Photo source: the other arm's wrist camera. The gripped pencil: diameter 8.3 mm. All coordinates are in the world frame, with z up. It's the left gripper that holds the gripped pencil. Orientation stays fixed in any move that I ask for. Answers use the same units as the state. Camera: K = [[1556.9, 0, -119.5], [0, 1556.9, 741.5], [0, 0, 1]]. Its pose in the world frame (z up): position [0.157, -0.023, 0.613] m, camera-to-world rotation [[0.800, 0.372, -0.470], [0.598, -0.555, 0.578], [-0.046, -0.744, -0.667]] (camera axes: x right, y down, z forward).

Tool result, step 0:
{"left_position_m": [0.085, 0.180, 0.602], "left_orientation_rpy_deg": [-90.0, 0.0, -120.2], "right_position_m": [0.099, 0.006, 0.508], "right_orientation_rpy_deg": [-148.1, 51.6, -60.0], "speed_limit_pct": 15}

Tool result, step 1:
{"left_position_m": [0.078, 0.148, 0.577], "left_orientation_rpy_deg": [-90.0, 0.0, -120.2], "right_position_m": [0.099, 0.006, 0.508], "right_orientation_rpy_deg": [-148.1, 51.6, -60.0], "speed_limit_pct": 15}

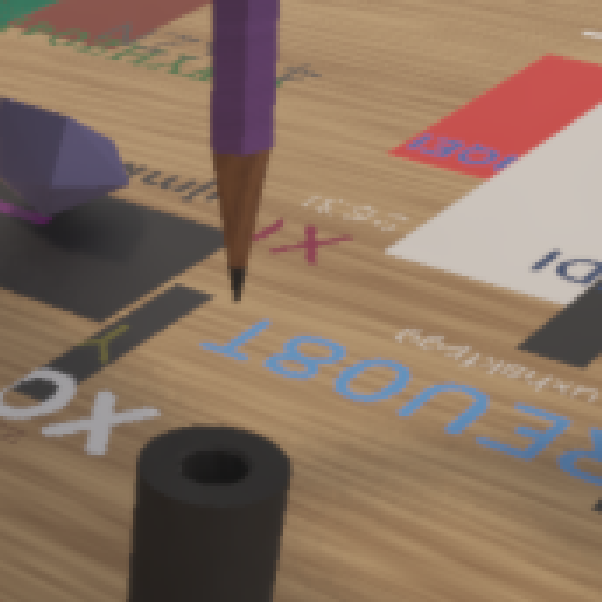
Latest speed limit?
15%

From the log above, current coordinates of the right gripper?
[0.099, 0.006, 0.508]

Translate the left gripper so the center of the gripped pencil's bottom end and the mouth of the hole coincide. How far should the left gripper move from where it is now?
[-0.004, 0.007, -0.028]

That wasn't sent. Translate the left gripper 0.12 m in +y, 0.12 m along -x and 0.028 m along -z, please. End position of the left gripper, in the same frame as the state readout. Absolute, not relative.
[-0.042, 0.268, 0.549]
